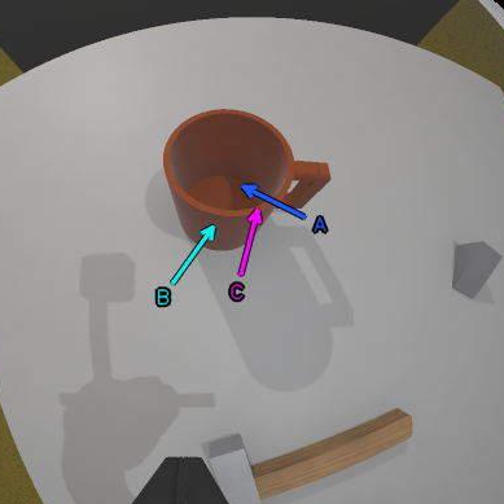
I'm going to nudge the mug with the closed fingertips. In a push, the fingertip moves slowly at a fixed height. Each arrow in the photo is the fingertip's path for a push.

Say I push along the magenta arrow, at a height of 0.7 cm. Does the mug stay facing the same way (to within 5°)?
No
